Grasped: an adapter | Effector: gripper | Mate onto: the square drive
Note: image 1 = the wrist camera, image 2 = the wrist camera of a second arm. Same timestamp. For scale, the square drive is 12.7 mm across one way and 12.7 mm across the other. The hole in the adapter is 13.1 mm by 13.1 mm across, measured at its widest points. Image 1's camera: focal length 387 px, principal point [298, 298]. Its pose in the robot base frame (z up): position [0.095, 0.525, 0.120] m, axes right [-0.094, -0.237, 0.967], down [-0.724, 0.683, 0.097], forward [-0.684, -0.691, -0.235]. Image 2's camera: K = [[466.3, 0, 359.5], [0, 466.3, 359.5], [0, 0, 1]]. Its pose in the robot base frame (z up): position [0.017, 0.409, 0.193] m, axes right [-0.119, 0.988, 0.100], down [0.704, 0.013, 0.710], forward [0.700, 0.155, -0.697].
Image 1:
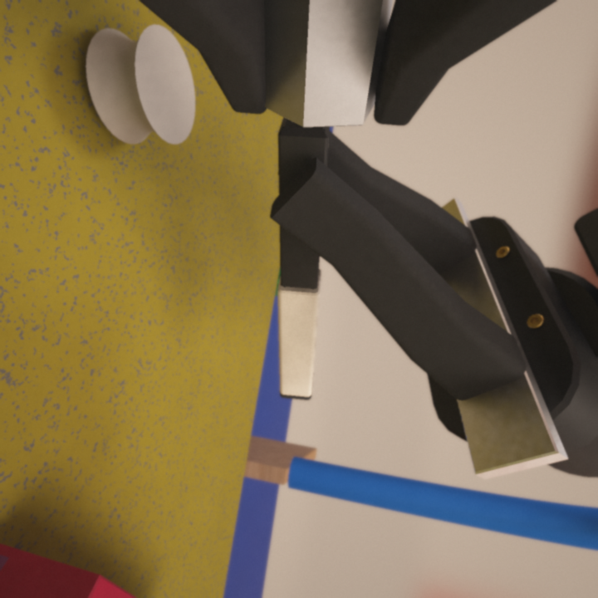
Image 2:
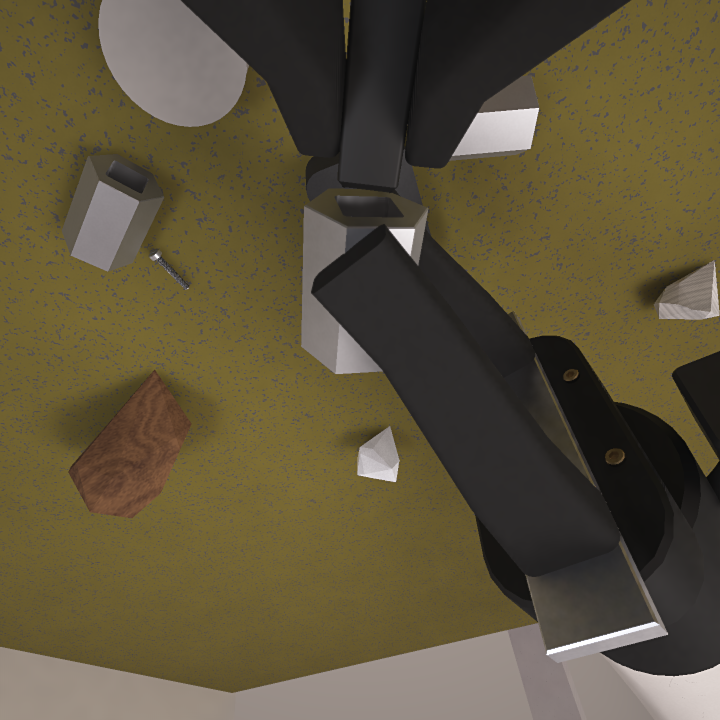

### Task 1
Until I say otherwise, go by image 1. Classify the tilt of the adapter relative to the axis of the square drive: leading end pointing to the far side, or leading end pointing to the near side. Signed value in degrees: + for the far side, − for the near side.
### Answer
1
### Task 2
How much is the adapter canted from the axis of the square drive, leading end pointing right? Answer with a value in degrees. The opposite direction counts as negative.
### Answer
-1
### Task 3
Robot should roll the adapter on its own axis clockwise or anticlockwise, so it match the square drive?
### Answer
anticlockwise
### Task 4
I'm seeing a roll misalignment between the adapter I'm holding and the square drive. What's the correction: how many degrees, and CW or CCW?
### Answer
13° CCW
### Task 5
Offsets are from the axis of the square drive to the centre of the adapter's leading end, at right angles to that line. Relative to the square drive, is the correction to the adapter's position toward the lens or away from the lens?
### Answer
Away from the lens
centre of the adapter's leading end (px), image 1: [321, 106]
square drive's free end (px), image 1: [305, 120]
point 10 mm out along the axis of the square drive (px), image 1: [306, 76]
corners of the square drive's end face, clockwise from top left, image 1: [287, 111], [326, 114], [324, 129], [282, 127]
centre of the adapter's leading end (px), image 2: [368, 206]
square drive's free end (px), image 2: [367, 182]
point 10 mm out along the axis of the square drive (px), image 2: [362, 226]
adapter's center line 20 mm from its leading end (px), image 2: [359, 288]
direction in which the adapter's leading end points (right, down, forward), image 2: [0.09, -0.80, -0.59]
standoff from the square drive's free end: 3.7 mm
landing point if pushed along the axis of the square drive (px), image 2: [370, 188]
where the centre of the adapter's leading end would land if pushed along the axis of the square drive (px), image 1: [320, 122]
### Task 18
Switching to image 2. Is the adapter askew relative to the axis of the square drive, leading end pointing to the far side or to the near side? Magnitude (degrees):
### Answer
1° to the far side
